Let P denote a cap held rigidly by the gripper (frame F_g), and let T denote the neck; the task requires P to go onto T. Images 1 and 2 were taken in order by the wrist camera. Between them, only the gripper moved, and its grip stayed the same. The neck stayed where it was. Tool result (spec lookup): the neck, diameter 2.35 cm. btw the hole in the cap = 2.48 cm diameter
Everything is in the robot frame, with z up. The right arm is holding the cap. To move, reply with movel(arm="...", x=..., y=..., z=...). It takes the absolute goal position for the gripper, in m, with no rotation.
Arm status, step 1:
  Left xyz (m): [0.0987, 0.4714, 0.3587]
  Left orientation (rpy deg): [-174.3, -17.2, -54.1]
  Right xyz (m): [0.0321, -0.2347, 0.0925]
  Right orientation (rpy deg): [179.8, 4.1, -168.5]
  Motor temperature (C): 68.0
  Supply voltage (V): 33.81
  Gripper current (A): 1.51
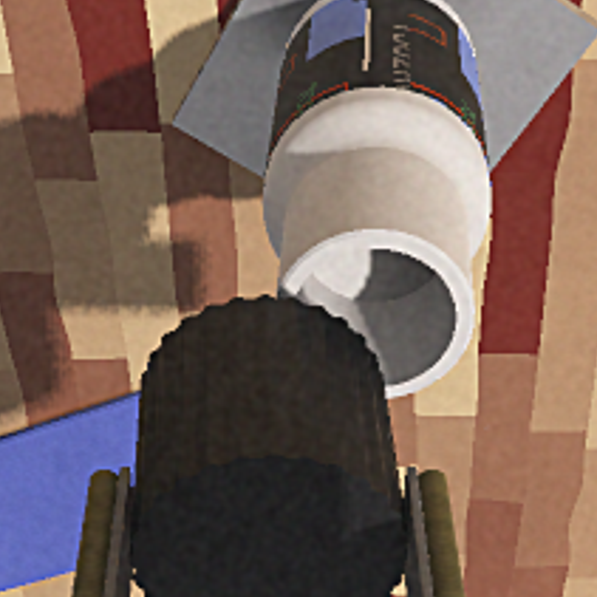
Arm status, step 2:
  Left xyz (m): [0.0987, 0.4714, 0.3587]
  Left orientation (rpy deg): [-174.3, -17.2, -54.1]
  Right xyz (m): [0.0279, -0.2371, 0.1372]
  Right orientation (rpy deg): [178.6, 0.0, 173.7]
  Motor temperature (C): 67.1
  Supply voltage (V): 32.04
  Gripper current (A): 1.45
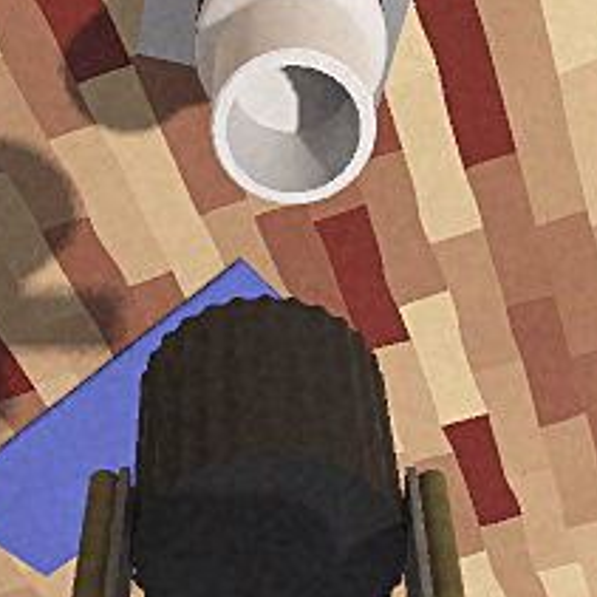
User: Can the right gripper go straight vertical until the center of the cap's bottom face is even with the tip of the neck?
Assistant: movel(arm="right", x=0.0279, y=-0.2371, z=0.0893)
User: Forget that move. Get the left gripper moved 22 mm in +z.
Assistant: movel(arm="left", x=0.0987, y=0.4714, z=0.3807)
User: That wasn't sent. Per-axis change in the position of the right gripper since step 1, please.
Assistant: [-0.0042, -0.0024, 0.0447]
